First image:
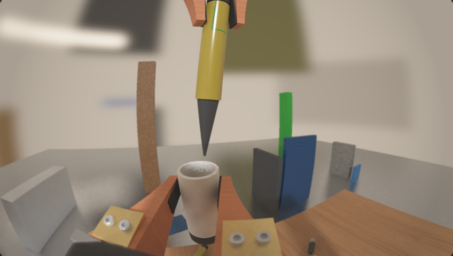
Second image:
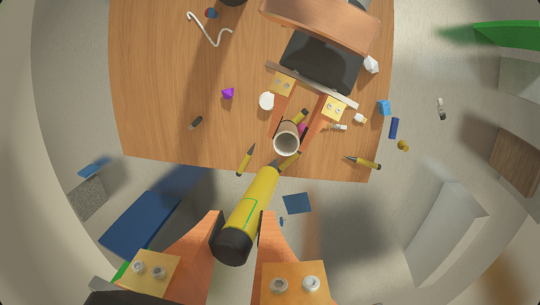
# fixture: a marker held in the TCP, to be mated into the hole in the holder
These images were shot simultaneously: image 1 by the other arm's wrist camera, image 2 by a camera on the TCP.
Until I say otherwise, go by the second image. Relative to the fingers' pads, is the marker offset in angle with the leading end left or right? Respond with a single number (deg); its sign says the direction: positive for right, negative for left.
11
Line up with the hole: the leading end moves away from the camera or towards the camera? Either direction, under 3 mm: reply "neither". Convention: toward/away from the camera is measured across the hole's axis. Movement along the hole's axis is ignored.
towards
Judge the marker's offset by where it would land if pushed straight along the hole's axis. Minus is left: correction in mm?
6 mm
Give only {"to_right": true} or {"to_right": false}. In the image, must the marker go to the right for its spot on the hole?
{"to_right": true}
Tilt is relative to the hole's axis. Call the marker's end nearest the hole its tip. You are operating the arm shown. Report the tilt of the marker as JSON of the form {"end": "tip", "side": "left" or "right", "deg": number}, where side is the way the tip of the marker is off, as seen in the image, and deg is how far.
{"end": "tip", "side": "right", "deg": 7}
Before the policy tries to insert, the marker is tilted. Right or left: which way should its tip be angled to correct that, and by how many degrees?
Left, 7 degrees
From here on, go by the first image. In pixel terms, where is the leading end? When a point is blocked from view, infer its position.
(204, 155)
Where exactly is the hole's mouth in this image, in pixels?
(197, 168)
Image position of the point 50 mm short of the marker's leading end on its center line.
(210, 71)
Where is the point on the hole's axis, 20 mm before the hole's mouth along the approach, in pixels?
(194, 131)
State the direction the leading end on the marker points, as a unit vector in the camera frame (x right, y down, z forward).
[-0.08, 0.99, 0.15]
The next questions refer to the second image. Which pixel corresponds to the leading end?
(277, 158)
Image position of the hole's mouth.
(286, 143)
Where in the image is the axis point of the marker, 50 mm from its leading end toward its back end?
(262, 187)
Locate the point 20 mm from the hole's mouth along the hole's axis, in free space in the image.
(285, 152)
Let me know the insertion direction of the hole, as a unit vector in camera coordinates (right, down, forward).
[0.10, -0.34, 0.93]
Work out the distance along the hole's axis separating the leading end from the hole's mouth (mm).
2 mm
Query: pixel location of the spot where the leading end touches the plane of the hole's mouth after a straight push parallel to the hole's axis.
(277, 157)
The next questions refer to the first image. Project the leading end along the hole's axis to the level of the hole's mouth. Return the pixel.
(204, 158)
